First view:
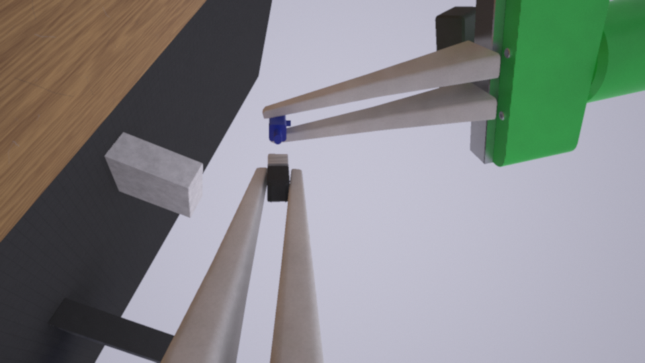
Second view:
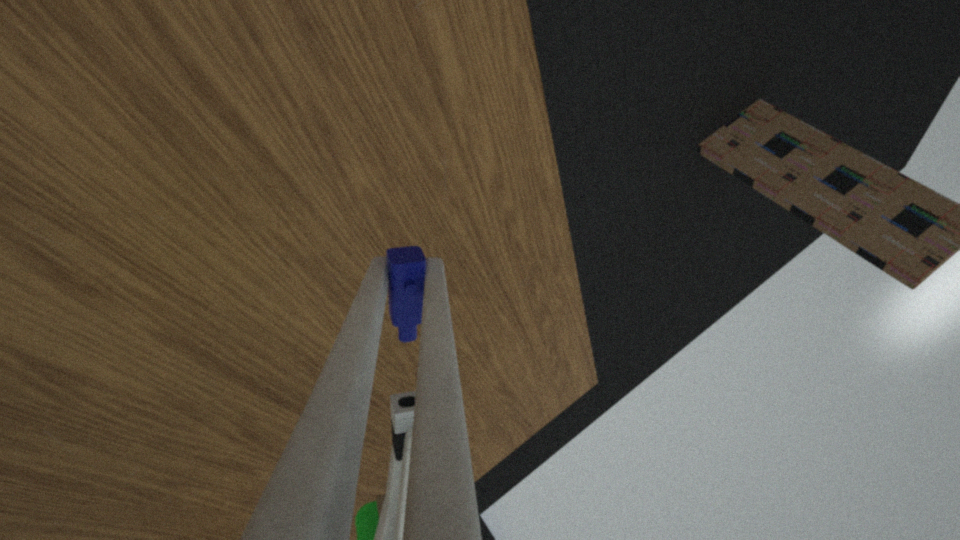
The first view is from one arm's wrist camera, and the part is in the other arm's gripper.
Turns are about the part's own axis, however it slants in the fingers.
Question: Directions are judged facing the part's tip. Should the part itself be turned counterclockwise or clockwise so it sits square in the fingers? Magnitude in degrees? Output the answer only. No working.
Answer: 14.4 degrees counterclockwise
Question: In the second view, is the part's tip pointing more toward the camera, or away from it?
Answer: away
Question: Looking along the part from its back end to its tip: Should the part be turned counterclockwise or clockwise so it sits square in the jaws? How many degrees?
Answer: 14.4 degrees clockwise
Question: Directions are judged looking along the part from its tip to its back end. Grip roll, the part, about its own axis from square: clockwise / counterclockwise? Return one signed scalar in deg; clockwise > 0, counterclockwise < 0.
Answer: 14.4
